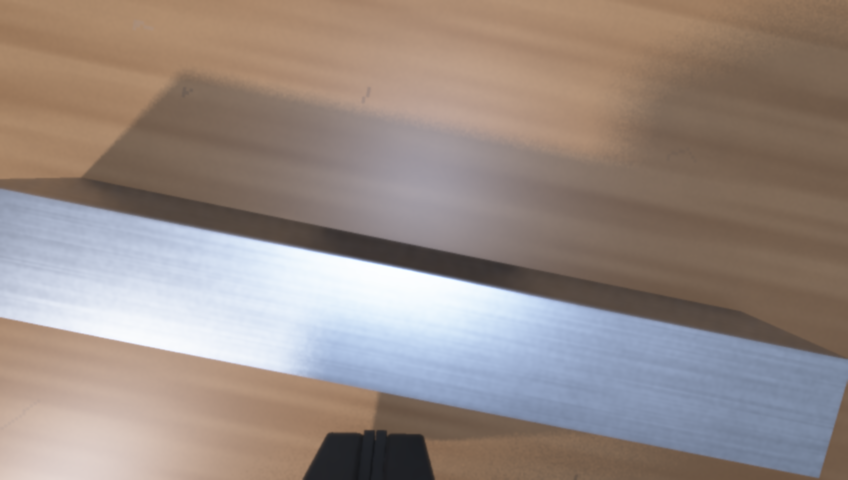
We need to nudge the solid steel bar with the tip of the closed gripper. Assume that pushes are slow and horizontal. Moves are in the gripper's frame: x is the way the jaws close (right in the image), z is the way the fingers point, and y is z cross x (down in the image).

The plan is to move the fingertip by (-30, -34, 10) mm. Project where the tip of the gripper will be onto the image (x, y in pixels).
(203, 259)

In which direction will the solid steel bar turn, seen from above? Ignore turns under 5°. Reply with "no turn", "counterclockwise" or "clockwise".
clockwise

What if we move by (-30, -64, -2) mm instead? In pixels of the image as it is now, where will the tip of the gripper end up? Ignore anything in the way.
(149, 90)

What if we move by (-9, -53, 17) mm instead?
(329, 141)

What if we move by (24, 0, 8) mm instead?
(507, 430)

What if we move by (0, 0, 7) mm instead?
(378, 432)
